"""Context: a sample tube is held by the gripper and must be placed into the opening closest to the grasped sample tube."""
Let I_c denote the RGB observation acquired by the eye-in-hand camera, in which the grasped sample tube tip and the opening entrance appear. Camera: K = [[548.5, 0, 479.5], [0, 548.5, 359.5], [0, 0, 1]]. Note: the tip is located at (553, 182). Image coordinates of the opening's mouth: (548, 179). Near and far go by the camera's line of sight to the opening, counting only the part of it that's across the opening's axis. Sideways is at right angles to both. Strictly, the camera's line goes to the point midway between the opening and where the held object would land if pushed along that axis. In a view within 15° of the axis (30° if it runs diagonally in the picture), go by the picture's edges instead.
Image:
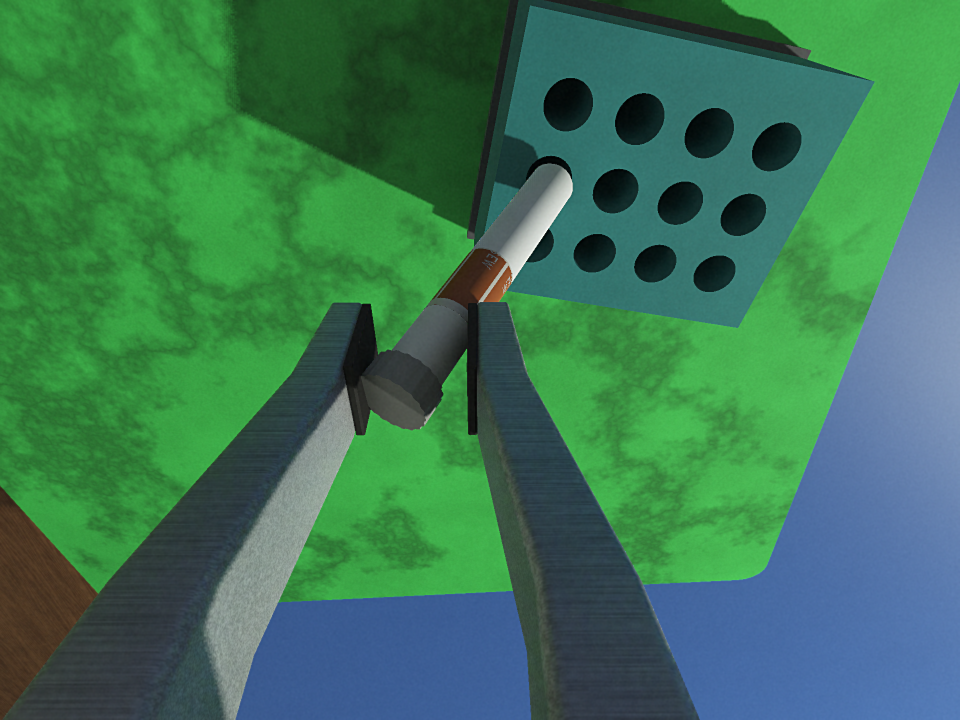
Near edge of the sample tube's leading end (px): (547, 164)
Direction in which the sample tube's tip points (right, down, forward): [0.44, -0.68, 0.59]
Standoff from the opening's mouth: 2 mm
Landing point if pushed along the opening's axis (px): (552, 179)
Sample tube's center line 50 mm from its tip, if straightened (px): (587, 285)
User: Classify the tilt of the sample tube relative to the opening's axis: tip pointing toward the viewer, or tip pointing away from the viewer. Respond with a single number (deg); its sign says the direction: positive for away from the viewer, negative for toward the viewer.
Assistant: -1
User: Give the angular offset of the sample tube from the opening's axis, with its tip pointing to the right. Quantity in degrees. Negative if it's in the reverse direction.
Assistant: 29
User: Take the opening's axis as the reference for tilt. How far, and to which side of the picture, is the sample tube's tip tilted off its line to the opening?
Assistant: 29° to the right
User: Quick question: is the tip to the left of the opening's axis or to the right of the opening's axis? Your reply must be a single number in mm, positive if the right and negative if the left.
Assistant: 1
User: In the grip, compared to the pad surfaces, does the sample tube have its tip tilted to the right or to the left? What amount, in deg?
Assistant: Right, 26 degrees
